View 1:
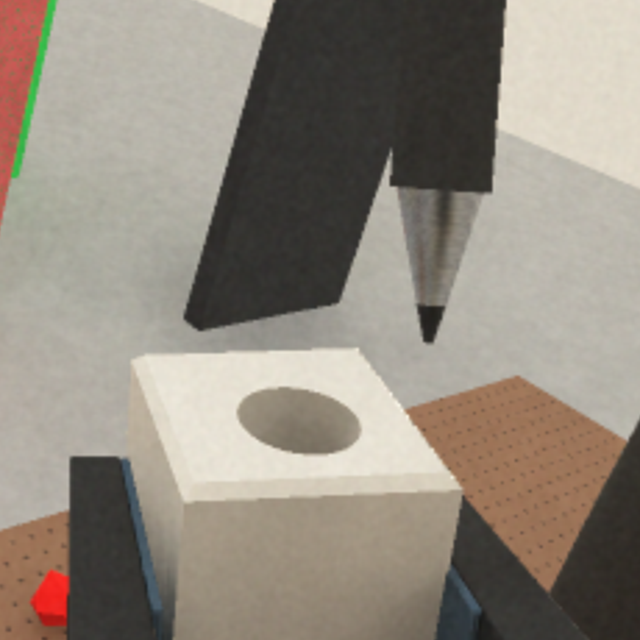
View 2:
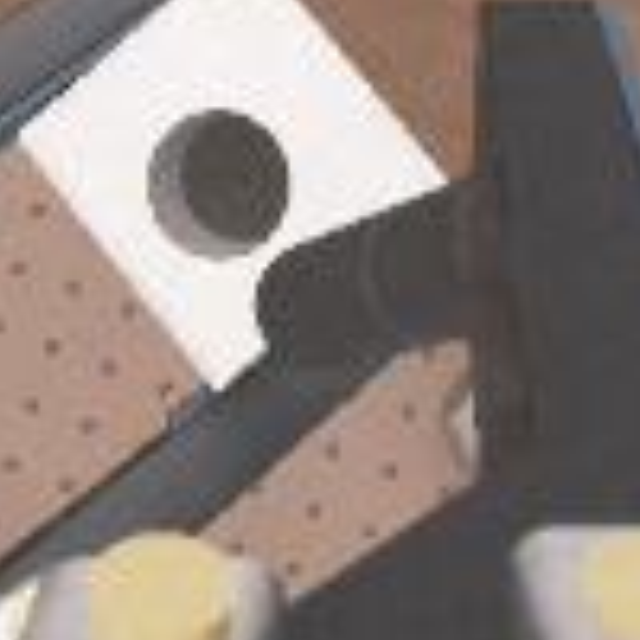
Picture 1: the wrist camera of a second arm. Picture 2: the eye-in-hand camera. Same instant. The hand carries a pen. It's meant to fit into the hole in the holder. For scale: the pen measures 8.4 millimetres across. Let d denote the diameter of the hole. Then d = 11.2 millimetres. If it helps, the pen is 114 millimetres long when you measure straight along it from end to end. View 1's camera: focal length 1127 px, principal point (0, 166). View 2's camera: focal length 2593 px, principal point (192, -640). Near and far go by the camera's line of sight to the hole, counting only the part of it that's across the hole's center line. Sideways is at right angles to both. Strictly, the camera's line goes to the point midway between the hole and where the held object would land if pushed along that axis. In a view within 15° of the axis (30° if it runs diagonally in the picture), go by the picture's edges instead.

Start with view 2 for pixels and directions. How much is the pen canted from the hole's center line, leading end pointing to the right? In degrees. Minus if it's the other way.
-18
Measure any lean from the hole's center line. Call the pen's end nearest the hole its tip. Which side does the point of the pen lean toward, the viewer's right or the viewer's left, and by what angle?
The viewer's left, 18°
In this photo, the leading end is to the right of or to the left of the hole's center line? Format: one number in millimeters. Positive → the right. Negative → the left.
3.6
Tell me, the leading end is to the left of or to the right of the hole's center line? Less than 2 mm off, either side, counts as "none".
right
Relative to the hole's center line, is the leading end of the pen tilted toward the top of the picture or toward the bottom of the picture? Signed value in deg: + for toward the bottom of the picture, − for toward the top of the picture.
8
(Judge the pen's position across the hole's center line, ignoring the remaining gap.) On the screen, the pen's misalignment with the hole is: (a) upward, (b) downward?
(b) downward
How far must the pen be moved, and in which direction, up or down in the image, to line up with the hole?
9.5 mm up
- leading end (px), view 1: (428, 342)
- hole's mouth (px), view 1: (298, 419)
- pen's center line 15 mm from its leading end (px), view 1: (441, 172)
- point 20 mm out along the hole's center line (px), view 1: (321, 221)
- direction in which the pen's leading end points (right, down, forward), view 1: [-0.07, 1.00, 0.01]
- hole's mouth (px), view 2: (218, 184)
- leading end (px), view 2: (260, 324)
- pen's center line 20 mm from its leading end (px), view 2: (341, 298)
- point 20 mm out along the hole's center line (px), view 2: (200, 190)
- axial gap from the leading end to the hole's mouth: 9.6 mm
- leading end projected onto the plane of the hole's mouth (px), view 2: (265, 315)
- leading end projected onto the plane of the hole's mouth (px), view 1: (413, 436)
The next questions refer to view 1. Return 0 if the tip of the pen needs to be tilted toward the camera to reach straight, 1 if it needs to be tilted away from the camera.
1
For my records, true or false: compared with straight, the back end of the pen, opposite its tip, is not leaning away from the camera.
False
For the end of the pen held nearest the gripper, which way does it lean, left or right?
left
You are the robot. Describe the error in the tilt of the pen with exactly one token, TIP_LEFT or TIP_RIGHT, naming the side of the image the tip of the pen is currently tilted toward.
TIP_RIGHT
